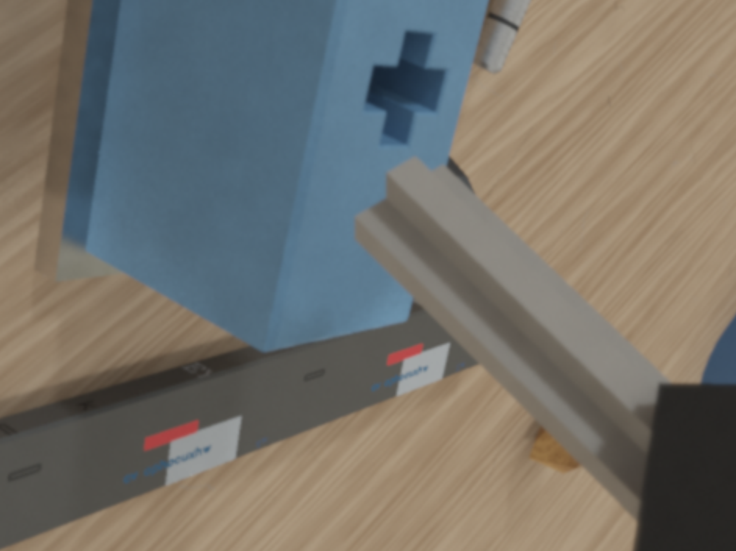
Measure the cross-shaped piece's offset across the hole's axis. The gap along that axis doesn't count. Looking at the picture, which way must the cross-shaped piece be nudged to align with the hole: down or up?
Up

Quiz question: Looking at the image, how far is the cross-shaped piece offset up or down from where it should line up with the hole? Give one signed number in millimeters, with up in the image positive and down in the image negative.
-13.2 mm

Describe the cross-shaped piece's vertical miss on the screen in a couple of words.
Too far down

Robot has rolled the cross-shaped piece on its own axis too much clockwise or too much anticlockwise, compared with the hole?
anticlockwise

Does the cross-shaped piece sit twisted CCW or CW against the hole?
It sits twisted 32.9° CCW.

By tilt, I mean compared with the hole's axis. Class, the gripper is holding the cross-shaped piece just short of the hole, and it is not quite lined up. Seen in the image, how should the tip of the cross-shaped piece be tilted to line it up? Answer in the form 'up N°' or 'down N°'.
down 17.0°

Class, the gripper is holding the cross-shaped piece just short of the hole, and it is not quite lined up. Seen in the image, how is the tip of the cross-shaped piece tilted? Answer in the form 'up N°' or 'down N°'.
up 17.0°

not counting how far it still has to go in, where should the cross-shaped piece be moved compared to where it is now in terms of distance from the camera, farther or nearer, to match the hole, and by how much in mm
farther, 10.4 mm

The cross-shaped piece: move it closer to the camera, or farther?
Farther

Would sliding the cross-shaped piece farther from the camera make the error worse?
No

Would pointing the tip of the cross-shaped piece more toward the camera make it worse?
Yes
